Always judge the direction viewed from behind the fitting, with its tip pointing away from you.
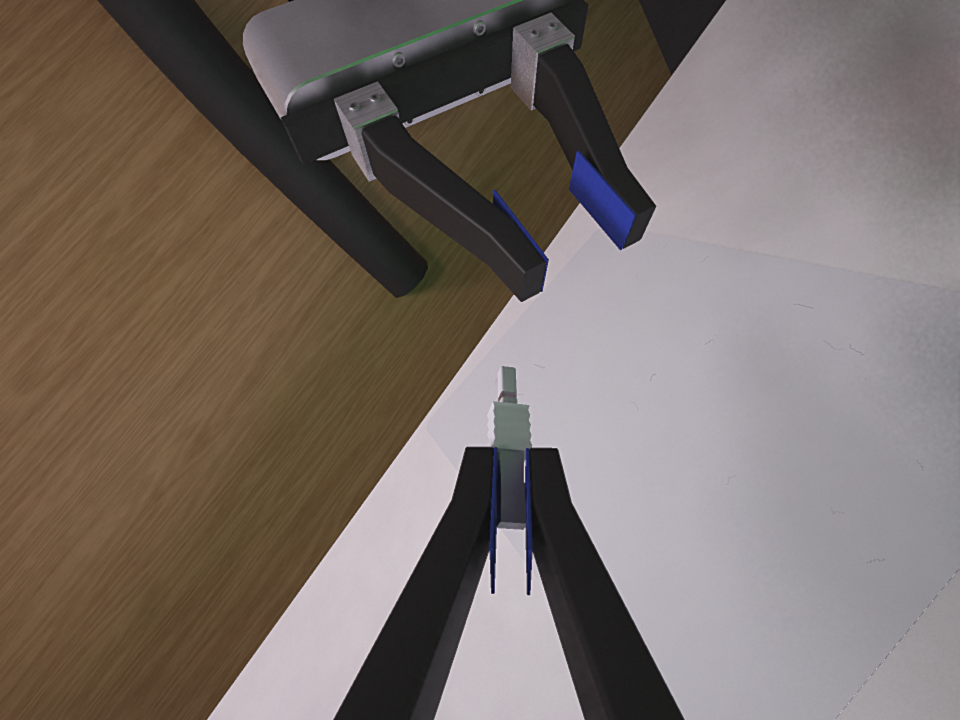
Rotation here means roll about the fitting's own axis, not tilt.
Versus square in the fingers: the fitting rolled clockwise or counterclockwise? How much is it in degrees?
clockwise, 14 degrees
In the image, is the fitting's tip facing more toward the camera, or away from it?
away
